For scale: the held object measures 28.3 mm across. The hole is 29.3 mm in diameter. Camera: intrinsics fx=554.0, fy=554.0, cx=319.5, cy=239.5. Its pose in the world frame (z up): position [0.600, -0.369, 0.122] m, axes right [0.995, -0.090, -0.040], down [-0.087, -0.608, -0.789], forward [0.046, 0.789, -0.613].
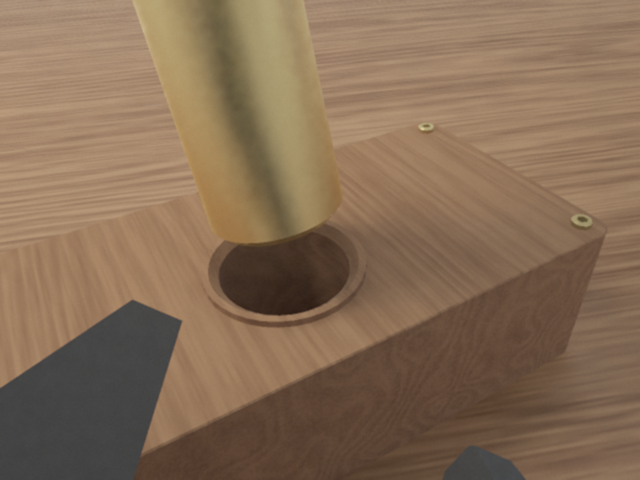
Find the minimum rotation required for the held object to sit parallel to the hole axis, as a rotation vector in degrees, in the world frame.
[9, 9, 0]
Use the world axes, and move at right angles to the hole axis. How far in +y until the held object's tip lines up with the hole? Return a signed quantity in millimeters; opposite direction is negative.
-1.6
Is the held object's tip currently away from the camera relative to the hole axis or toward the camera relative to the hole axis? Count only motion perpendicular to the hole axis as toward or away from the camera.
Away
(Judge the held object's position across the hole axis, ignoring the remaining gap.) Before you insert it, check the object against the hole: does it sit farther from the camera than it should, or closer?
Farther
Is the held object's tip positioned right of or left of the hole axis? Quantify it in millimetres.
0.0 mm
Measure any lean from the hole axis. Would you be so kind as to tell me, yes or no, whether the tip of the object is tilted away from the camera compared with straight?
No
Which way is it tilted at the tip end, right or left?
right
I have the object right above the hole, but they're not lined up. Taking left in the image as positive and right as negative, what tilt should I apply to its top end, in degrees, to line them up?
-8°
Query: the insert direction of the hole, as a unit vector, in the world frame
[0.00, 0.00, -1.00]
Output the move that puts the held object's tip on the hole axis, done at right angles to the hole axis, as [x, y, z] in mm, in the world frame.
[0.1, -1.6, 0.0]
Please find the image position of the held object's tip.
(278, 215)
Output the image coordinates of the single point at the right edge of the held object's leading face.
(334, 202)
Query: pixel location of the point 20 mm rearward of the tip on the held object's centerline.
(254, 125)
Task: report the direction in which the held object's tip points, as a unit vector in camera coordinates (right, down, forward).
[0.20, 0.85, 0.49]
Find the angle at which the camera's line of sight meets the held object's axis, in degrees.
64
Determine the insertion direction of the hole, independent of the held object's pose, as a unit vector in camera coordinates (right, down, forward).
[0.04, 0.79, 0.61]
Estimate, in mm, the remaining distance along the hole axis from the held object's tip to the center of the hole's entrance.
11.3 mm
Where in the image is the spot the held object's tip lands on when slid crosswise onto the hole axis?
(279, 220)
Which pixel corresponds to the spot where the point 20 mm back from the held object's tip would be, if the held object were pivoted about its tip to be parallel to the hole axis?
(269, 129)
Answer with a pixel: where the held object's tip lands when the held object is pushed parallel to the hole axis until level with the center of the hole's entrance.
(283, 257)
